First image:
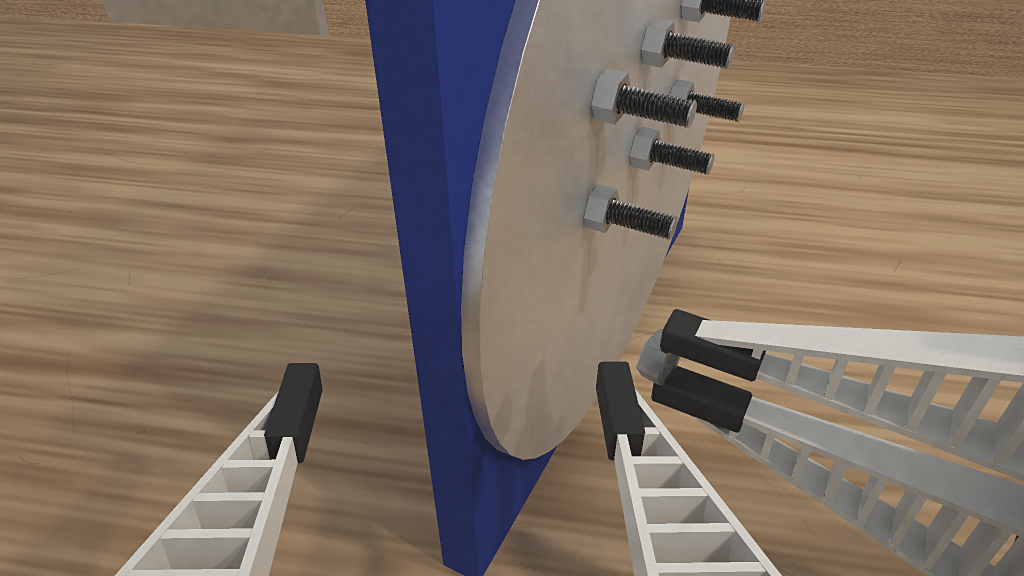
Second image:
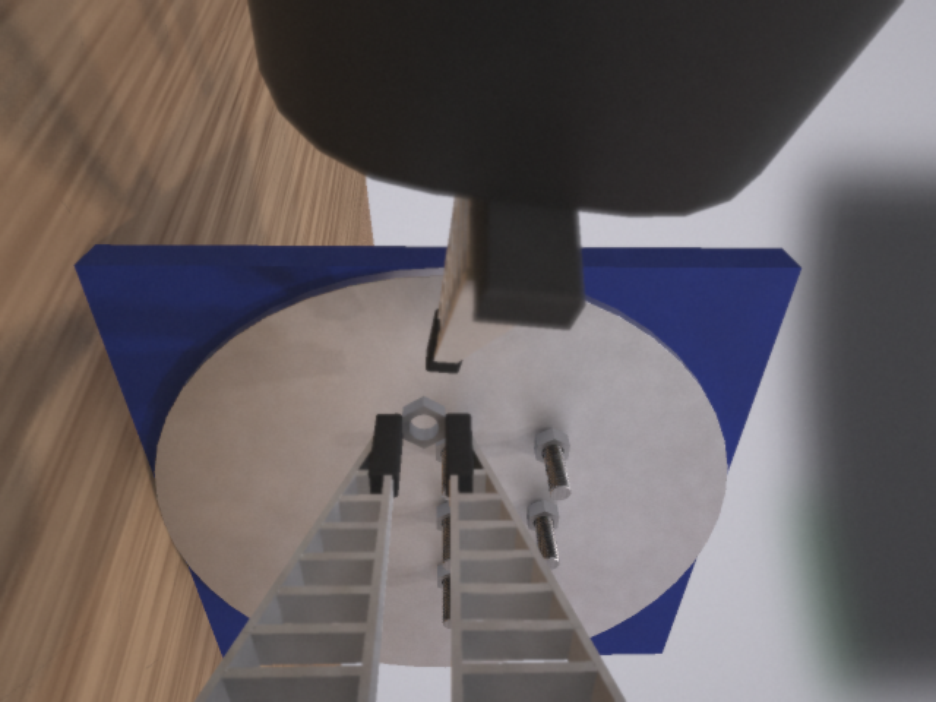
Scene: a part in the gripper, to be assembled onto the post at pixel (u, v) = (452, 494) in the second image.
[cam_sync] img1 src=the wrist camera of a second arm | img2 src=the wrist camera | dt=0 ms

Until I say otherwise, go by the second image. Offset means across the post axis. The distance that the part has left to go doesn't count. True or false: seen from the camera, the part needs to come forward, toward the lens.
False
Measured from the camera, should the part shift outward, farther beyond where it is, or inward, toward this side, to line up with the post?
Outward
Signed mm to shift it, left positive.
-7 mm
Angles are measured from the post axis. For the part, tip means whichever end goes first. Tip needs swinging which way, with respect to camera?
Toward the camera.
